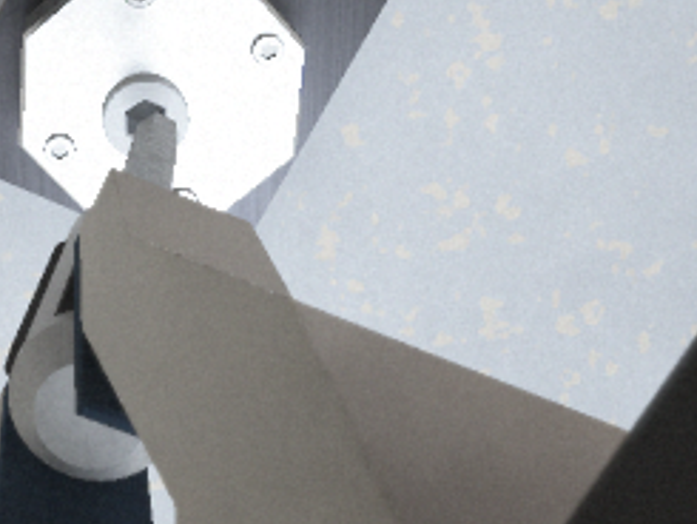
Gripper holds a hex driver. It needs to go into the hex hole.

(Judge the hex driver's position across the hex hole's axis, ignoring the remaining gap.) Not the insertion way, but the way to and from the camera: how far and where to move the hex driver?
2.5 mm farther from the camera
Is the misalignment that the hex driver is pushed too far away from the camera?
No
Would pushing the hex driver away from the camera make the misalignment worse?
No
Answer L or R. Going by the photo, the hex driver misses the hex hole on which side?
R
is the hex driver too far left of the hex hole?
no
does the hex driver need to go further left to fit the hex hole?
yes
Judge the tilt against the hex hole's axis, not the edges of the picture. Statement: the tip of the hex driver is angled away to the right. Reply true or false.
true
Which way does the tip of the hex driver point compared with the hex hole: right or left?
Right
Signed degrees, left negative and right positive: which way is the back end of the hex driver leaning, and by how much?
-6°
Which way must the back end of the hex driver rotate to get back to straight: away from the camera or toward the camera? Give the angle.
Away from the camera, 10°
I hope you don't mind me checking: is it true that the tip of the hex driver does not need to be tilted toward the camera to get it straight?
No
